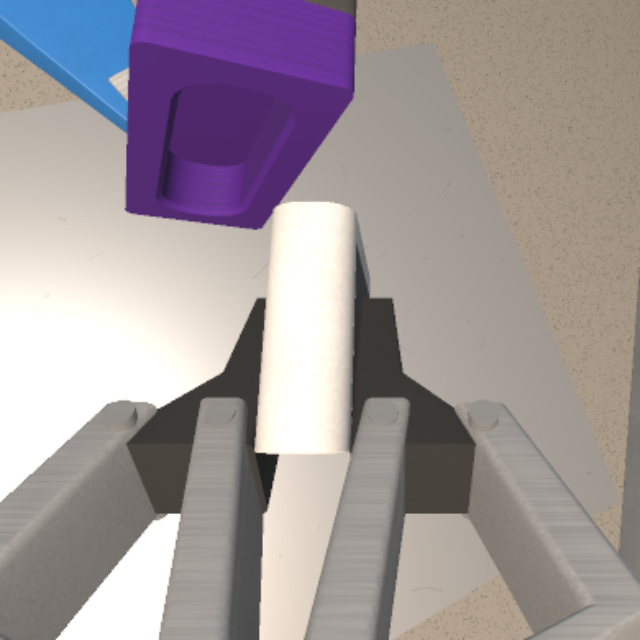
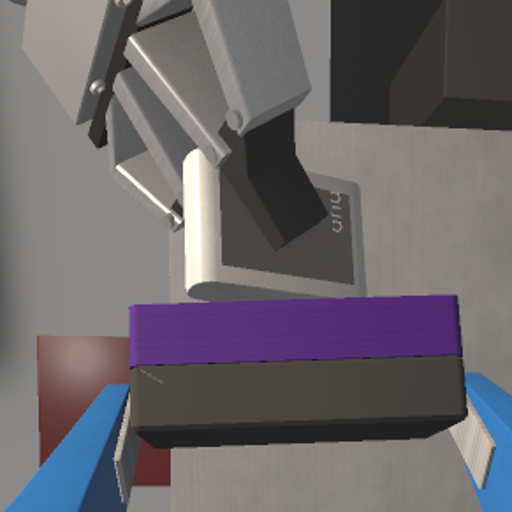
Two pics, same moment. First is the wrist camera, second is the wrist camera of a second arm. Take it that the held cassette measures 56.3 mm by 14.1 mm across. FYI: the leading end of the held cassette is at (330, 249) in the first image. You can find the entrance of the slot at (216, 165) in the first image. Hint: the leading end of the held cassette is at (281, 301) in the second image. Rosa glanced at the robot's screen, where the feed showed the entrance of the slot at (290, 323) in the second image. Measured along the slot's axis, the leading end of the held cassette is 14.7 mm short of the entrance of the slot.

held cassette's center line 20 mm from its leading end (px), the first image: (325, 348)
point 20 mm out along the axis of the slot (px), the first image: (205, 262)
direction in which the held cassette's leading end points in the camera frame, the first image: [0.00, -0.95, 0.32]
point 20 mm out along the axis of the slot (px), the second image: (286, 246)
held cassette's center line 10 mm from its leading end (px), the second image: (279, 268)
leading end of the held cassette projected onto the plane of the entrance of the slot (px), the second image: (283, 350)
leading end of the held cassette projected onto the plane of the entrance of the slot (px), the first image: (332, 184)
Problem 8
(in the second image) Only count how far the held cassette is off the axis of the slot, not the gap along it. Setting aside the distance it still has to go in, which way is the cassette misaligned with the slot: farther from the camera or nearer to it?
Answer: Farther
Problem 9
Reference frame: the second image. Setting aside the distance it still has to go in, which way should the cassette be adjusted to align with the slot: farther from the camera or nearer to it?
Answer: Nearer
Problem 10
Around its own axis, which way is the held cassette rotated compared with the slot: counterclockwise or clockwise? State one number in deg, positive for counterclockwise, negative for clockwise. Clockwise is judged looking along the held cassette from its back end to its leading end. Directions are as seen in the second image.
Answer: +24
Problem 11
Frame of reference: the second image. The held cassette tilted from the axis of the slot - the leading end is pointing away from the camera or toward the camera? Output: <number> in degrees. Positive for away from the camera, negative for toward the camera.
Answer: 0
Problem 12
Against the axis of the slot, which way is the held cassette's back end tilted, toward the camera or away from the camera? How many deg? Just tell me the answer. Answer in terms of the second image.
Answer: 0 degrees
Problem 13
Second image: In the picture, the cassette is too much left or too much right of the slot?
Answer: Too much left
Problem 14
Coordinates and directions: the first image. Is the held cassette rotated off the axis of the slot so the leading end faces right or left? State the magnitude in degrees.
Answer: 0 degrees
